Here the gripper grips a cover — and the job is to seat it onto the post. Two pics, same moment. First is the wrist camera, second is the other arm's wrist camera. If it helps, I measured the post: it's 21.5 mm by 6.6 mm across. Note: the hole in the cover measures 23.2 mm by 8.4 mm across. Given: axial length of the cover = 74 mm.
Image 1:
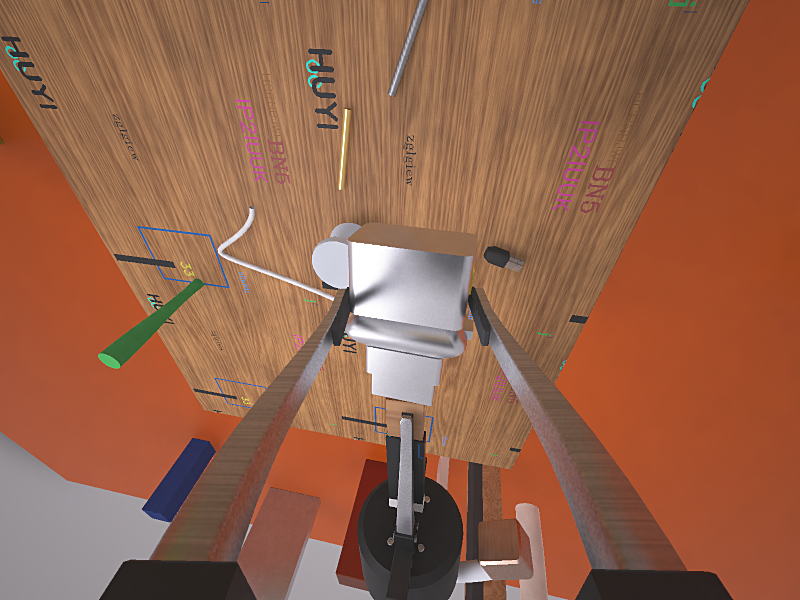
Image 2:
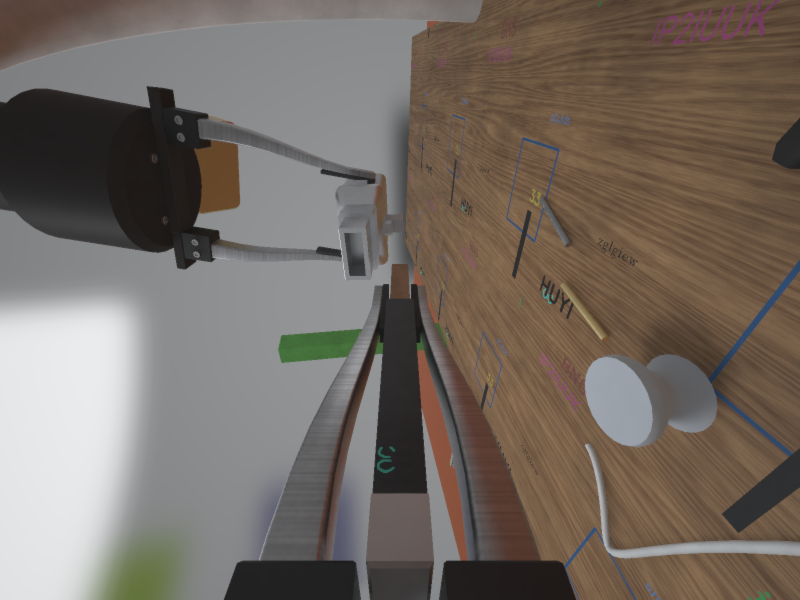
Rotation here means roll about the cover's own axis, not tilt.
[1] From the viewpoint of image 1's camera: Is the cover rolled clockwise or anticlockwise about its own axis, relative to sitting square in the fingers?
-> Clockwise

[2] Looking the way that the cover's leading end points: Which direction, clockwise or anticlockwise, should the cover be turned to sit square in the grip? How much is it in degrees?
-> Anticlockwise, 12°

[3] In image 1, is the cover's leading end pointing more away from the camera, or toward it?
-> Away

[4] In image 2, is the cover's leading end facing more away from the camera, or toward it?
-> Toward
